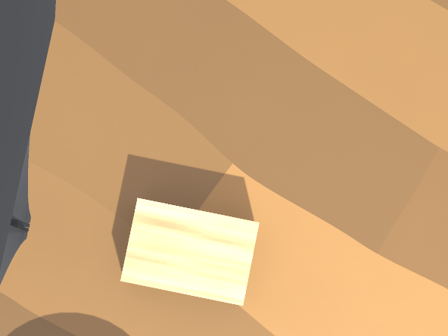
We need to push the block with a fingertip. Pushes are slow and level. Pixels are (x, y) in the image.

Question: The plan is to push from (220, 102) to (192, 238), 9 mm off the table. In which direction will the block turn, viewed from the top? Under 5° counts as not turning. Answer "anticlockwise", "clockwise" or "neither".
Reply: neither
